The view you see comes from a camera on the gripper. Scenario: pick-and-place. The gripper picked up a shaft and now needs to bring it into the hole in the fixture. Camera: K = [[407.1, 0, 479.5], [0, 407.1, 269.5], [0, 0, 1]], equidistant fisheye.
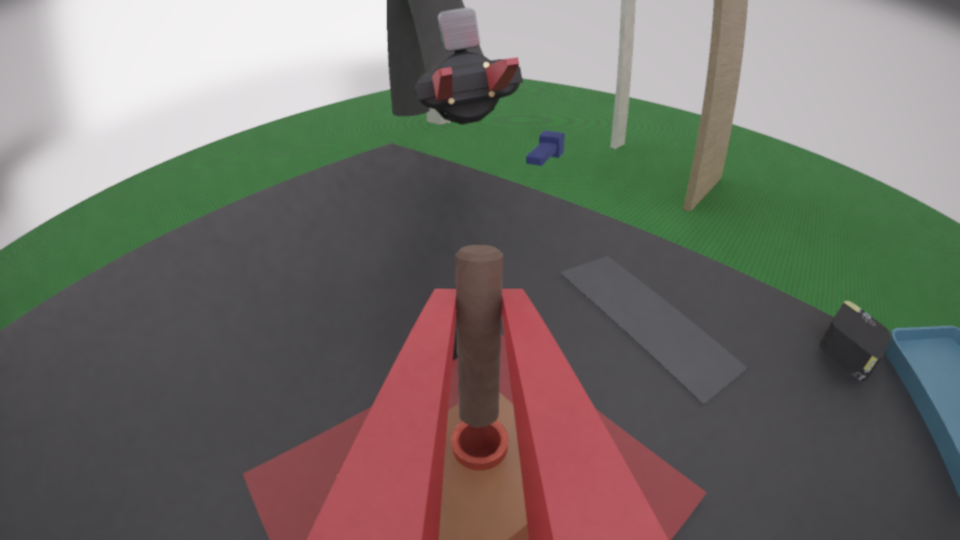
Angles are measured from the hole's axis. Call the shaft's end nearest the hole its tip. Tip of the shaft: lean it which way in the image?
Right
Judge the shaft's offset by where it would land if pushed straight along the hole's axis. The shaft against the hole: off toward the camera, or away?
away
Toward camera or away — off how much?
2.7 mm away from the camera.
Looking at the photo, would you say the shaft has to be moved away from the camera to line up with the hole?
No
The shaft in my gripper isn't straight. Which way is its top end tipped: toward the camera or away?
Away from the camera.
